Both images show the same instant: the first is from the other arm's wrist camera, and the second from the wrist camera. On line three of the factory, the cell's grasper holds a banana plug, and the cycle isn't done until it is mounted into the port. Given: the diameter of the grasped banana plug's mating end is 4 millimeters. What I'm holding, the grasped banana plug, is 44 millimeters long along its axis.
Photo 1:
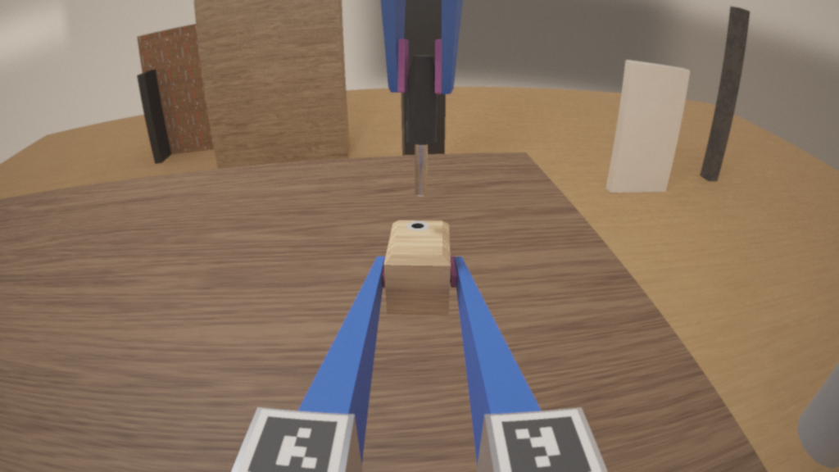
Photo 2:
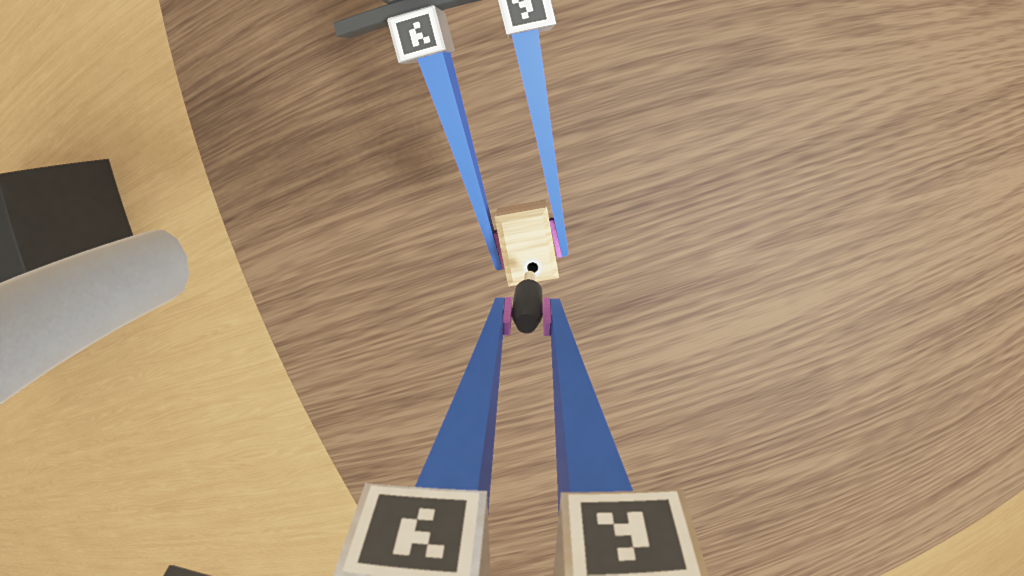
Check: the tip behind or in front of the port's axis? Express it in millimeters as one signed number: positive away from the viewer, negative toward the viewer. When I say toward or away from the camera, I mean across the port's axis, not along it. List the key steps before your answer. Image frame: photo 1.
Photo 1: tip at (420, 194), port at (417, 226)
Photo 2: tip at (529, 275), port at (532, 267)
Let g be the gap along the axis, d the offset away from photo 1's camera, and s the offset to the right in photo 1
s ≈ 1.0 mm
In photo 1 it looks 10.2 mm out along the axis: 0.89 g + 0.45 d = 10.2
In photo 2 it looks 2.9 mm out along the axis: 0.28 g + 0.94 d + 0.19 s = 2.9
Solving: g = 11.8 mm, d = -0.6 mm
Final answer: -0.6

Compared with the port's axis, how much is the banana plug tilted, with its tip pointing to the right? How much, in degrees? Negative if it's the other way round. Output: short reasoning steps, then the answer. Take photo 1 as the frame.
Tip at (420, 194)
30 mm back along its center line: (422, 102)
If it were straight, that would be at (420, 102)
The difference has a component of 1.9 px to the right
At about 3.34 px/mm, that's 1.9 / 3.34 = 0.6 mm
Its back end leans asin(0.6 / 30) = 1° that way, so its tip points to the left
Final answer: -1
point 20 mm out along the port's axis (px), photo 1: (417, 169)
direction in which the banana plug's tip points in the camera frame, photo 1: [-0.01, 0.88, 0.47]
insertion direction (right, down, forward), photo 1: [0.00, 0.88, 0.47]
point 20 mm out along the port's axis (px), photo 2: (532, 284)
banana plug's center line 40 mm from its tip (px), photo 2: (526, 317)
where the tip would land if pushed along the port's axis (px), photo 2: (529, 266)
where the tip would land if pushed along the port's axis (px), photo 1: (420, 226)

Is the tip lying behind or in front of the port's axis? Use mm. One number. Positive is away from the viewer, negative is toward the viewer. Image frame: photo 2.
-0.4

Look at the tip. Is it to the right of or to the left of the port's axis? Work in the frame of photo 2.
left

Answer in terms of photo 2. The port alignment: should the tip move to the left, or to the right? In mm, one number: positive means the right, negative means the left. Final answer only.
1.1
